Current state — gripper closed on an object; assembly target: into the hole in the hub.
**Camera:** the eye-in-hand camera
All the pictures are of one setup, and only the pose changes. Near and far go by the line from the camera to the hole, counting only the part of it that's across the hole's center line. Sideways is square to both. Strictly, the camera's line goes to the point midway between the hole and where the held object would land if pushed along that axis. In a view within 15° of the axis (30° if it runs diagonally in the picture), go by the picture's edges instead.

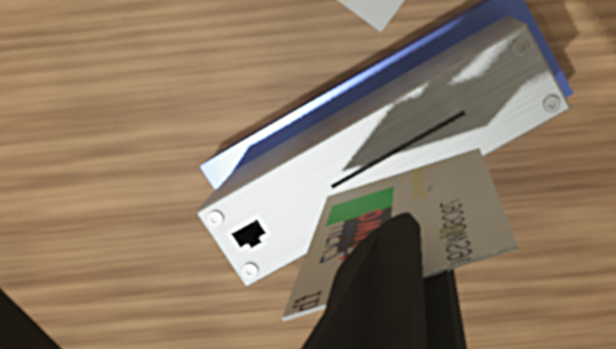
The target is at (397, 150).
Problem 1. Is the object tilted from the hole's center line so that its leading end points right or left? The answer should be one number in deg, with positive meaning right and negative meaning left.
0
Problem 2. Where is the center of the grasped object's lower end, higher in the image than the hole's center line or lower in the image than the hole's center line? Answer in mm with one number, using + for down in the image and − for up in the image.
3.7
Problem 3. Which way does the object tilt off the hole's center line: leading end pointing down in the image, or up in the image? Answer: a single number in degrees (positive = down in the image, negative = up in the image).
0
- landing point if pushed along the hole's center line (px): (403, 160)
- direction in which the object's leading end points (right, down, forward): [0.00, -0.20, 0.98]

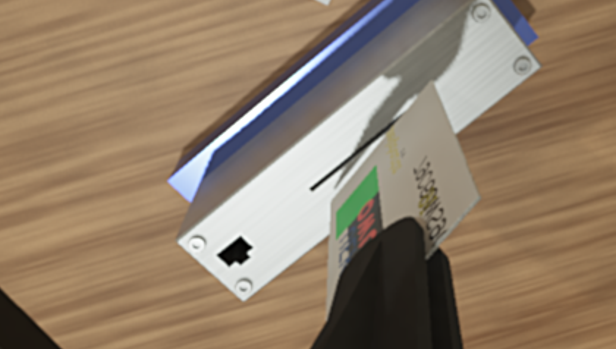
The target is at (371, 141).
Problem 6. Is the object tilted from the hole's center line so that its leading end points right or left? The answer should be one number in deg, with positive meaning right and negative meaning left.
1
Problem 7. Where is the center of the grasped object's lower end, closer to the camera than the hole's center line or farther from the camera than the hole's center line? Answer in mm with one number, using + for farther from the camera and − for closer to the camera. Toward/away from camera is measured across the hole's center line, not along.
-1.6
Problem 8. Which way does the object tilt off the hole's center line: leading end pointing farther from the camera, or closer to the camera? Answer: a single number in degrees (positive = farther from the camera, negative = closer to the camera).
0
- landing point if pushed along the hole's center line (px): (379, 135)
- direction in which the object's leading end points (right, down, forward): [-0.09, -0.33, 0.94]

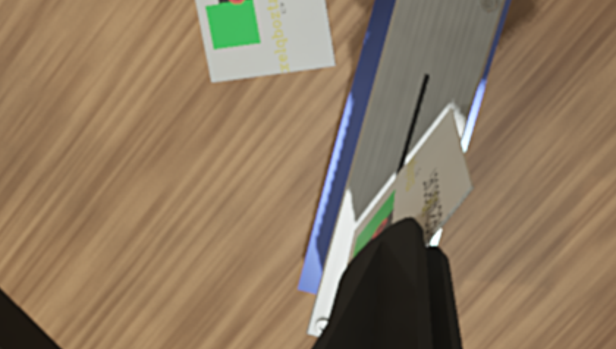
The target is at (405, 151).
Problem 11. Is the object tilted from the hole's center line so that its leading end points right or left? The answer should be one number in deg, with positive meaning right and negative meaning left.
0
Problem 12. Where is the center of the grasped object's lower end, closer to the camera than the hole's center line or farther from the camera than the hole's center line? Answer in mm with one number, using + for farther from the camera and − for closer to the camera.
5.5
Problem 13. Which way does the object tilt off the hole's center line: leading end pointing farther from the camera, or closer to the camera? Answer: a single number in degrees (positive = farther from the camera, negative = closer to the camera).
0
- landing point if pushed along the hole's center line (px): (402, 167)
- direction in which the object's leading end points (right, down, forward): [0.00, -0.21, 0.98]

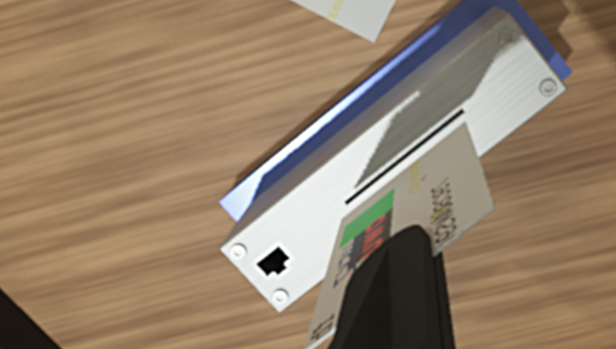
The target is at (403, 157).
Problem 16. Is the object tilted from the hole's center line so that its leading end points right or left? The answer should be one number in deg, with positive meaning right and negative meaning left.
0
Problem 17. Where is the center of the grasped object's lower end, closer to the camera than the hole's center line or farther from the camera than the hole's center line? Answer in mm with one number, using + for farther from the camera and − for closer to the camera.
0.0
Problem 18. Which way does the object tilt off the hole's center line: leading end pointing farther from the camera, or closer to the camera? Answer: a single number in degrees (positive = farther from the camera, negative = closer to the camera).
0
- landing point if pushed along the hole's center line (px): (403, 157)
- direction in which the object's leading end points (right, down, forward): [0.00, -0.21, 0.98]

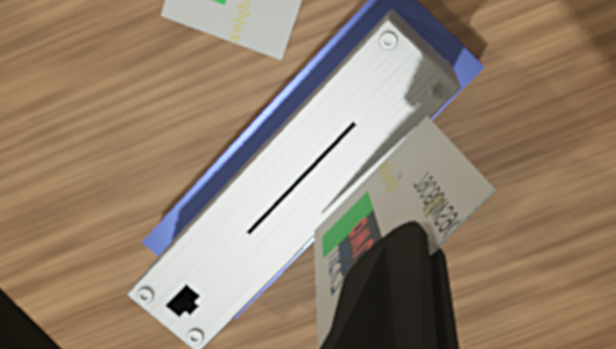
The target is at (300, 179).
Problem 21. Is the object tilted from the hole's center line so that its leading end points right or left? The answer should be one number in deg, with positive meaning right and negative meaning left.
-8
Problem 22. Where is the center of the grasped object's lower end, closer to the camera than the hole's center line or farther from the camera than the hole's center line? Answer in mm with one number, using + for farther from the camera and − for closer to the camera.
-12.0
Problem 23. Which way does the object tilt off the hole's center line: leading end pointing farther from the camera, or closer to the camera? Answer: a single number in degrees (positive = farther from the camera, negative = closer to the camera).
4
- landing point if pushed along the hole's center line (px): (372, 169)
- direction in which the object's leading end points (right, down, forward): [-0.15, -0.18, 0.97]

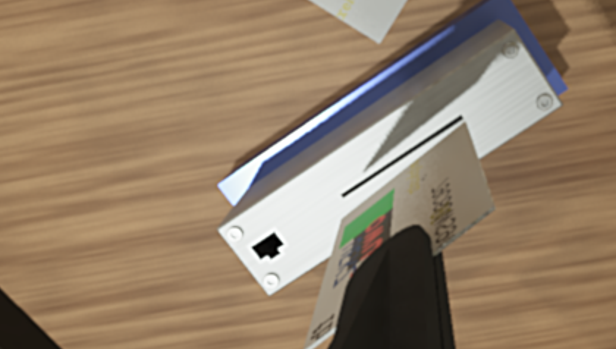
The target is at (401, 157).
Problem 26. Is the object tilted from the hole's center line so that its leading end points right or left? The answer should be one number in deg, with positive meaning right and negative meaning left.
0
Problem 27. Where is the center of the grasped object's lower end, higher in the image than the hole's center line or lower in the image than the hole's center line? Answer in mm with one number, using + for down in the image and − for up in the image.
-2.9
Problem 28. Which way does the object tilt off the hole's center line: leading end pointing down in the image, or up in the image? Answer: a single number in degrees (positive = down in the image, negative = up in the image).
0
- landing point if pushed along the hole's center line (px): (404, 149)
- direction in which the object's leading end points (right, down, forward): [0.00, -0.21, 0.98]

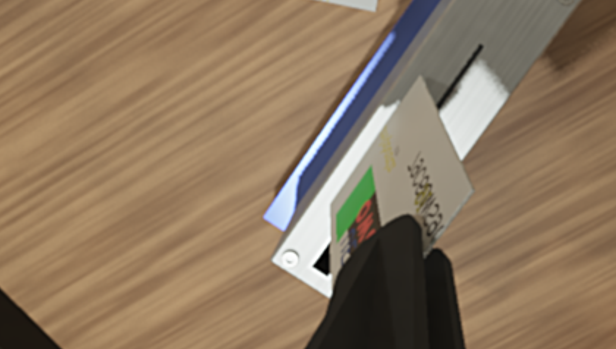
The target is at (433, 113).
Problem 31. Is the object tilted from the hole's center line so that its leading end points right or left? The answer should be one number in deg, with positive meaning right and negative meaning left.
-7
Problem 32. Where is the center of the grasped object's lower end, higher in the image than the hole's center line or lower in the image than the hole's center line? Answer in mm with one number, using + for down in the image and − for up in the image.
9.3
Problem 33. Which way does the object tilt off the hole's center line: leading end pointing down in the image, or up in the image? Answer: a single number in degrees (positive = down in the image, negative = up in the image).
-7
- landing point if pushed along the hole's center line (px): (374, 140)
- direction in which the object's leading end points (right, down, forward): [-0.12, -0.33, 0.94]

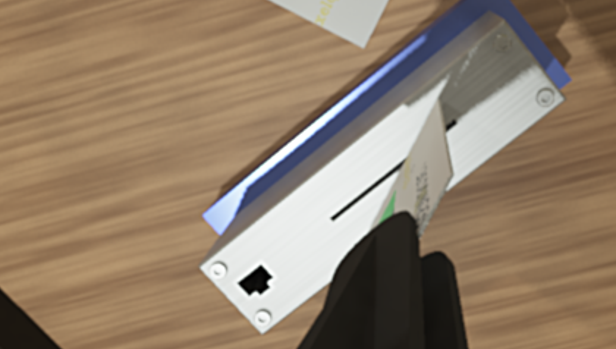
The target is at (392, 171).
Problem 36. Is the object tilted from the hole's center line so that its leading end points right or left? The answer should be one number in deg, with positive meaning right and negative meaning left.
0
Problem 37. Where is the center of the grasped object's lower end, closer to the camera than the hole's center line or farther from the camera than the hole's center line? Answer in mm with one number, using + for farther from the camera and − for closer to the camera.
-1.6
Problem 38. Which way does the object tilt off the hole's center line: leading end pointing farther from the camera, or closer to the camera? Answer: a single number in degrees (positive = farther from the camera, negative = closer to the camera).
0
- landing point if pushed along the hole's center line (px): (401, 167)
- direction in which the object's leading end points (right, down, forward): [0.00, -0.21, 0.98]
